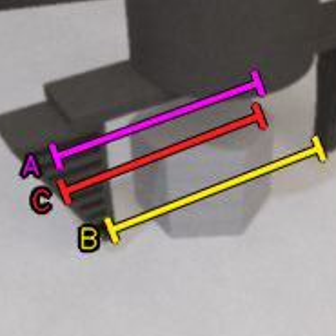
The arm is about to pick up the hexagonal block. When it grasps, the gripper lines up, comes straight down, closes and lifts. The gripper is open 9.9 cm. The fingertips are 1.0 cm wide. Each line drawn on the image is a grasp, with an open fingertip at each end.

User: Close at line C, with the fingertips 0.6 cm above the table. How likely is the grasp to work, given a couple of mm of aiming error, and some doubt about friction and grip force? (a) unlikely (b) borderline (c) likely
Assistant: a
